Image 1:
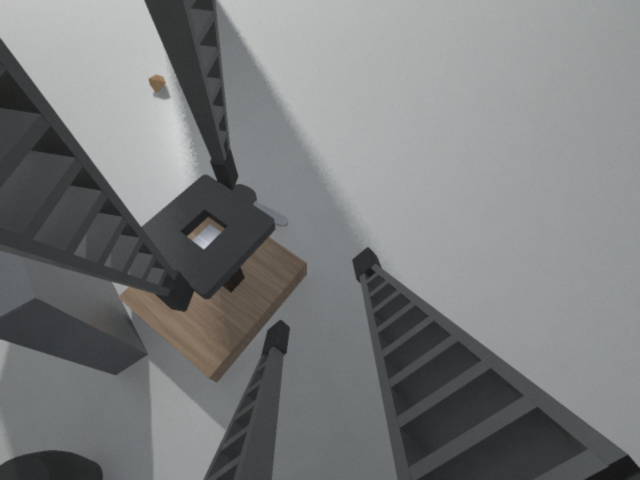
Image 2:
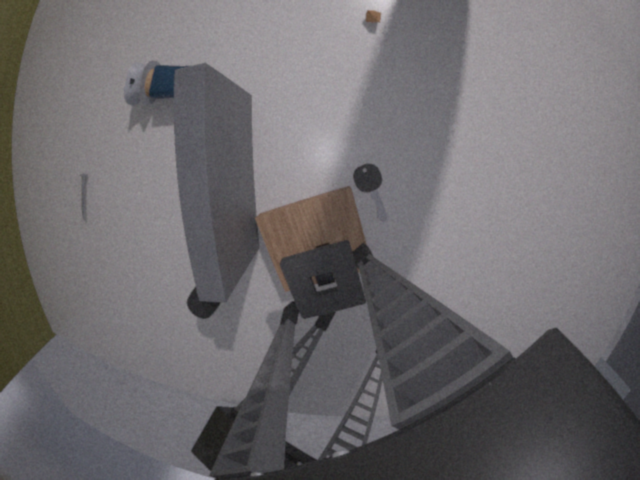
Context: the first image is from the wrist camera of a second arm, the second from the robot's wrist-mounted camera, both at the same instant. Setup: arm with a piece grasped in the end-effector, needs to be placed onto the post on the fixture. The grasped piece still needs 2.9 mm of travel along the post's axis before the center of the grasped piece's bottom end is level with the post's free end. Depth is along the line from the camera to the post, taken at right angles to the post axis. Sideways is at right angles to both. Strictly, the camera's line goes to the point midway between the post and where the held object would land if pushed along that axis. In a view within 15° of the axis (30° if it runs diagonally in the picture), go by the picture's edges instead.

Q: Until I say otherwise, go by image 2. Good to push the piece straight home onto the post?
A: Yes. It's lined up and straight, so slide it straight on.
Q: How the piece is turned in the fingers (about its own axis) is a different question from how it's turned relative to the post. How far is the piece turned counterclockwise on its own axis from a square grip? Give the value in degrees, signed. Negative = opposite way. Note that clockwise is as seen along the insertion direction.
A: -26.0
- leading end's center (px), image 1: (208, 235)
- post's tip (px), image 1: (209, 239)
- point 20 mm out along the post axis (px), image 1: (198, 216)
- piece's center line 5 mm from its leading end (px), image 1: (205, 230)
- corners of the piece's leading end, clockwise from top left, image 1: (135, 244), (208, 181), (277, 227), (207, 302)
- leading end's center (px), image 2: (324, 279)
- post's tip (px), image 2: (324, 277)
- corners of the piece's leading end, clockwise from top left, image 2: (280, 258), (348, 238), (365, 298), (303, 313)
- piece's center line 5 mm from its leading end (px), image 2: (324, 282)
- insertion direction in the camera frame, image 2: [0.00, -0.34, 0.94]
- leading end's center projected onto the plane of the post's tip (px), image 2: (324, 277)
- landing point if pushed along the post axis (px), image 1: (209, 238)
